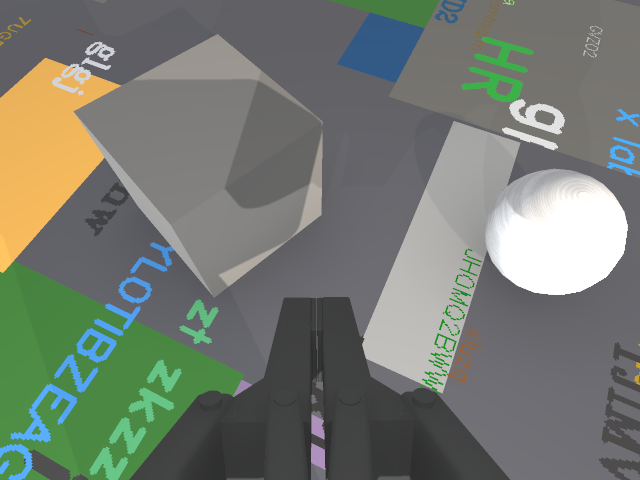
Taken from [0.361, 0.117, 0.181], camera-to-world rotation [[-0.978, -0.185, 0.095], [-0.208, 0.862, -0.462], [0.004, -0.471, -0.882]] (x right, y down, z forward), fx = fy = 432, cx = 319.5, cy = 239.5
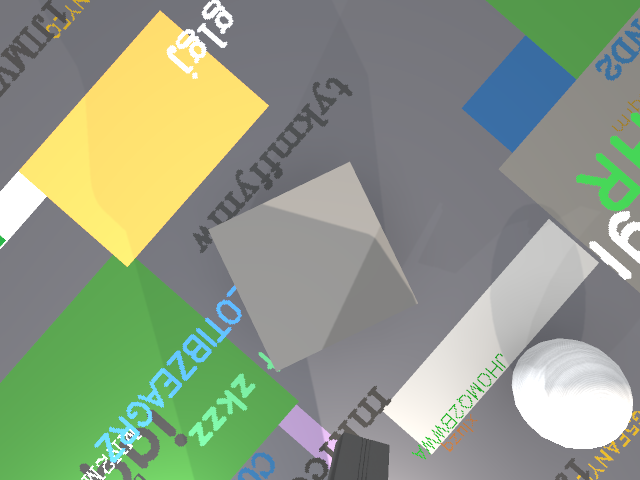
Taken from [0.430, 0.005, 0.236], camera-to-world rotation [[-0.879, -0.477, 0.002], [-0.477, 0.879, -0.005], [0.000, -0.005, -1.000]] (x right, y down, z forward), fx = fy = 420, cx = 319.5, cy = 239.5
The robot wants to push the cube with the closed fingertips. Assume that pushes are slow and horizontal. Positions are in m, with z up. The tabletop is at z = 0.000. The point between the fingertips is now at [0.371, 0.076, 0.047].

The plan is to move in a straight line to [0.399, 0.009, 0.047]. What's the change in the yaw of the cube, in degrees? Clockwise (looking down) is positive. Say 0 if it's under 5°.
-26

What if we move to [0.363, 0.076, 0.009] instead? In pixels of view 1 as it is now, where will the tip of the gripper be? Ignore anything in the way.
[335, 355]

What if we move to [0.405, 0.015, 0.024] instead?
[269, 190]

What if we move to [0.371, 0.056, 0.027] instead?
[327, 289]
